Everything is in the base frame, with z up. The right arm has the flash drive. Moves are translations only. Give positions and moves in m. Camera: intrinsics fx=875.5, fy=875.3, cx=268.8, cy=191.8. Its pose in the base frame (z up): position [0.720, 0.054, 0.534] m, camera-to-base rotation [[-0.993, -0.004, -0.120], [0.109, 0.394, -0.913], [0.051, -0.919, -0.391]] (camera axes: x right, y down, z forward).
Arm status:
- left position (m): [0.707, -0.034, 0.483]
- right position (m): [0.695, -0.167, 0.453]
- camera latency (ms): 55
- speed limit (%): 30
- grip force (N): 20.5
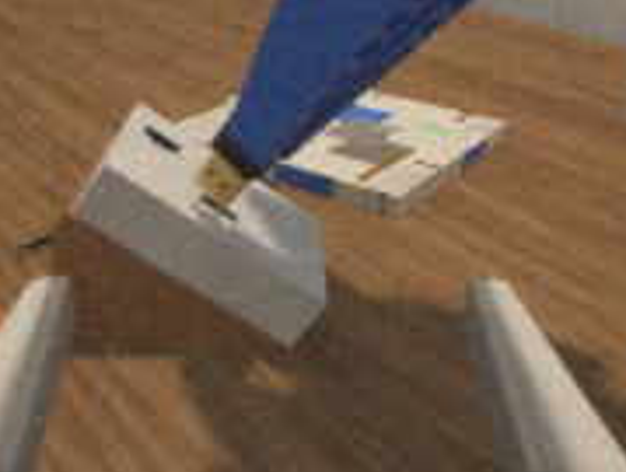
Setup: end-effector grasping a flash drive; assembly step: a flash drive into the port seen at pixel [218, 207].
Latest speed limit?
30%
